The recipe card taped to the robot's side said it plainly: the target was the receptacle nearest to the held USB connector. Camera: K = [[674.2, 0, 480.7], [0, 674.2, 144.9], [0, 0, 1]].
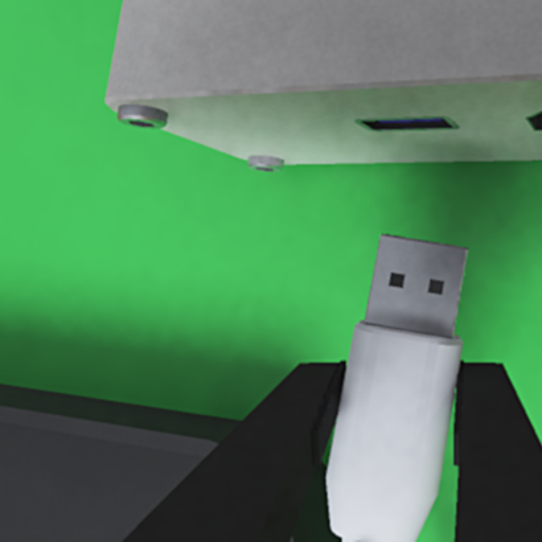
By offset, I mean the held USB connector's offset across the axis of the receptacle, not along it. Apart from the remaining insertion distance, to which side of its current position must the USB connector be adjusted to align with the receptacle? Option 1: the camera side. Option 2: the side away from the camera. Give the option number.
2
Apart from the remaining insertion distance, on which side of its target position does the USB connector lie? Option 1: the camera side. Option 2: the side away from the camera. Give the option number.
1
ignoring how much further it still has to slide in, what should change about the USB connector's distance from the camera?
make it farther
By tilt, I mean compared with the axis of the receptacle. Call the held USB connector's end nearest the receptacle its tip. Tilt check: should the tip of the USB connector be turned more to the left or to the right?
left
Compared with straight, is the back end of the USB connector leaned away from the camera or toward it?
Away from the camera
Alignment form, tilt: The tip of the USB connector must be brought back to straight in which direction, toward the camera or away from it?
The tip must be brought back 7° away from the camera.
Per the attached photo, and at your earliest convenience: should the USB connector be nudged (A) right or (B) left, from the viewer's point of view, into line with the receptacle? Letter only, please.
B
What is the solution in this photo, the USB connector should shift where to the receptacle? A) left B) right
A
